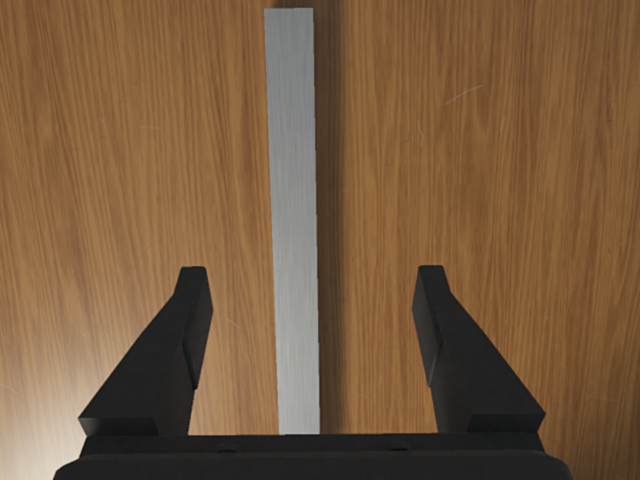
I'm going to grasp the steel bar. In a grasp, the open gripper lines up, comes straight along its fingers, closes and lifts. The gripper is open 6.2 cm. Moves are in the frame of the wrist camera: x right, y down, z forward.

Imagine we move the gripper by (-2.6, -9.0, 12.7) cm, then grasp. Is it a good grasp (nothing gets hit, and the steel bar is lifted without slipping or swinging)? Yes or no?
No

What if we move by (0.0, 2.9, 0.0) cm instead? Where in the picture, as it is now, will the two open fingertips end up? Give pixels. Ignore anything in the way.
(210, 386) and (414, 384)

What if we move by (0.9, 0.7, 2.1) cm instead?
(250, 302) and (429, 301)

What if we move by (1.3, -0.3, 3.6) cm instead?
(264, 271) and (430, 270)

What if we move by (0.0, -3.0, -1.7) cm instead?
(197, 182) and (426, 181)
